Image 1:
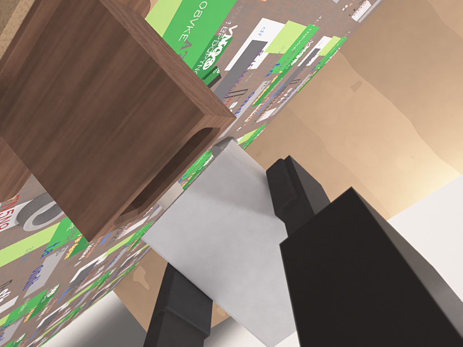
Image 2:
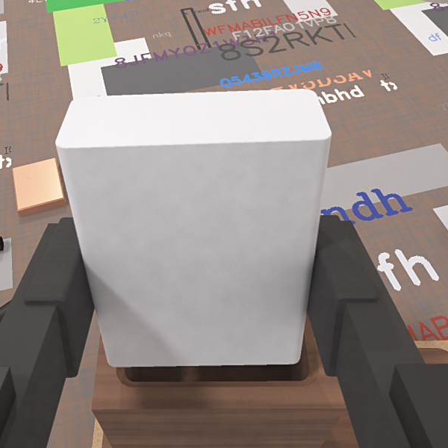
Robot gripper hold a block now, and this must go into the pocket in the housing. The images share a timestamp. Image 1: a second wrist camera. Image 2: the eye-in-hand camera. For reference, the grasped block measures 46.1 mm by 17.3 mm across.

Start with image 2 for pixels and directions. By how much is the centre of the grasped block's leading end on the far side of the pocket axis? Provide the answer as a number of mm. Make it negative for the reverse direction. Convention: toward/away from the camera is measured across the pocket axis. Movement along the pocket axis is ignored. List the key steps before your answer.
Image 2: leading end at (202, 334), pocket at (216, 342)
Image 1: leading end at (186, 188), pocket at (166, 177)
Let g be the gap along the axis, d the offset away from image 2's camera, and s the offset to the right in image 2
s ≈ -3.4 mm
In image 2 it looks 1.7 mm out along the axis: 0.38 g + 0.92 d + 0.03 s = 1.7
In image 1 it looks 7.5 mm out along the axis: 0.97 g + 0.2 d + 0.1 s = 7.5
Solving: g = 8.4 mm, d = -1.5 mm
Answer: -1.5
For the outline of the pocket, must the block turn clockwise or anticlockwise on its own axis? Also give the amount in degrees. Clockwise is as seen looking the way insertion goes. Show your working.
Across its leading end, its midline runs from (110, 336) to (295, 332)
Matched to the pocket, that would run from (110, 336) to (295, 332)
So it's rolled about 0°
Answer: 0°
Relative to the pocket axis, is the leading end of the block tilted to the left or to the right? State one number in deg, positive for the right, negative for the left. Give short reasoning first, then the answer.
Leading end at (202, 334)
50 mm back along its center line: (195, 175)
If it were straight, that would be at (201, 217)
The difference has a component of 8.0 px to the left
At about 5.41 px/mm, that's 8.0 / 5.41 = 1.5 mm
Its rear end leans asin(1.5 / 50) = 2° that way, so its leading end points to the right
Answer: 2
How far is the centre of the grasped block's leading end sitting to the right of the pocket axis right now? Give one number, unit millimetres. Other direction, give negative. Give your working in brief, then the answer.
Leading end at (202, 334), pocket at (216, 342)
Gap along the axis ≈ 8.4 mm
Pushed straight in, it lands at (202, 347)
Its miss has a component of 13.1 px to the left
Scale that way ≈ 3.82 px/mm
Offset = 13.1 / 3.82 = 3.4 mm
Answer: -3.4
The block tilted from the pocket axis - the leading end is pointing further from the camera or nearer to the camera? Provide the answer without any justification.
Nearer
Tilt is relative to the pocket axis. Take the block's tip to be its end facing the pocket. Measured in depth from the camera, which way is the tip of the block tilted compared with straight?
Toward the camera
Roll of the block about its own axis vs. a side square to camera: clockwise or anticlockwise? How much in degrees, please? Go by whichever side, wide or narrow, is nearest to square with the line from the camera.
Clockwise, 2°
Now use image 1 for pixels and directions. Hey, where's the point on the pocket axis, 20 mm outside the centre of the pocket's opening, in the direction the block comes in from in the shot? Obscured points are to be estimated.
(202, 218)
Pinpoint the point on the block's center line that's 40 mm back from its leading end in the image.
(267, 261)
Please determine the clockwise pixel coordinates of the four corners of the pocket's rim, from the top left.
(198, 131), (218, 131), (142, 211), (113, 224)
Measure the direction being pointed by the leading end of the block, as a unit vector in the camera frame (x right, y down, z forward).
[-0.73, -0.68, -0.09]
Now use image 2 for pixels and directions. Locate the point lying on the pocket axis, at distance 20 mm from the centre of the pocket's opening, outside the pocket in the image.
(217, 307)
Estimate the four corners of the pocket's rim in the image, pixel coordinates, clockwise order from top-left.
(128, 309), (301, 307), (312, 378), (122, 379)
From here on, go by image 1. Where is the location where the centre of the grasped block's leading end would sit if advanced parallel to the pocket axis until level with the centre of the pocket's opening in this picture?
(170, 171)
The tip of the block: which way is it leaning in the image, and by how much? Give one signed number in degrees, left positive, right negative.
7°
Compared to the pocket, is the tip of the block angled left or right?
Left.
